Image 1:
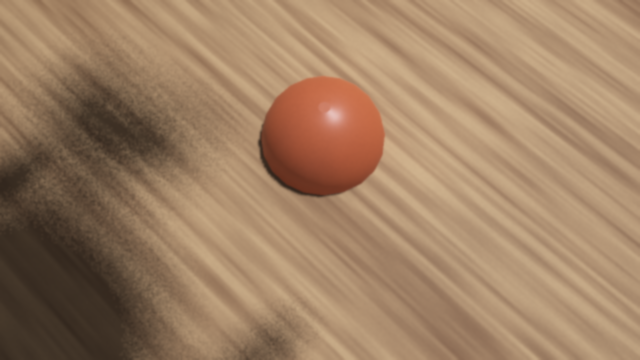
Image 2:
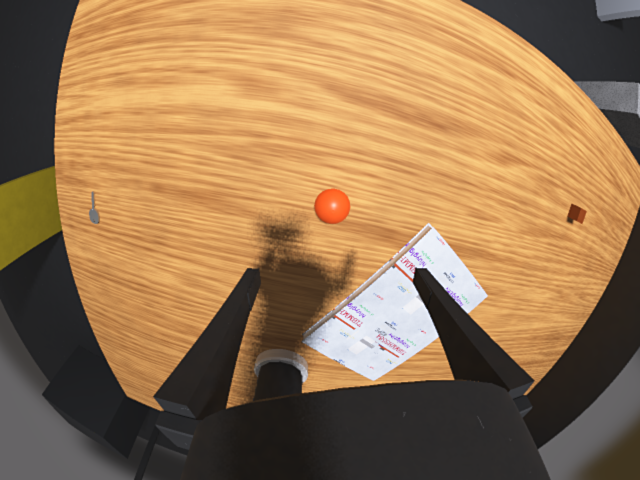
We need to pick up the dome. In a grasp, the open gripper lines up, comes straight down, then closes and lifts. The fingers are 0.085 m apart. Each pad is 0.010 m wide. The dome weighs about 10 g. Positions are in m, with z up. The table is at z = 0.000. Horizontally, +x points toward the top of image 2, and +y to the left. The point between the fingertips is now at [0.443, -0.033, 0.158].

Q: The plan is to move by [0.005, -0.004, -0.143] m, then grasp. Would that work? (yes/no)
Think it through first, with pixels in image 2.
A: Open fingertips: [292, 198] and [373, 199]
Their height above the table: 0.015 m
Way in: clear.
The fingers overlap it by 0.004 m from their tips.
They meet a corner or a slope.
That's too steep for friction to hold.
Answer: no

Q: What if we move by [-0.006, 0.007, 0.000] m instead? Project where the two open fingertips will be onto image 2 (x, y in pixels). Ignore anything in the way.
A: [249, 283] and [400, 284]

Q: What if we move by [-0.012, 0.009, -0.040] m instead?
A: [261, 259] and [381, 260]

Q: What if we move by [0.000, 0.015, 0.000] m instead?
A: [235, 274] and [389, 275]

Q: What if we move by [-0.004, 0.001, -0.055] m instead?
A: [274, 240] and [388, 241]

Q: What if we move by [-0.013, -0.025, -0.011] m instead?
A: [308, 284] and [440, 281]

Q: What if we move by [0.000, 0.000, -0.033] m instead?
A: [270, 248] and [398, 249]

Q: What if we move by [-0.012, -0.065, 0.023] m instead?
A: [385, 319] and [514, 305]

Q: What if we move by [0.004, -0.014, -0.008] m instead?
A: [286, 262] and [431, 261]
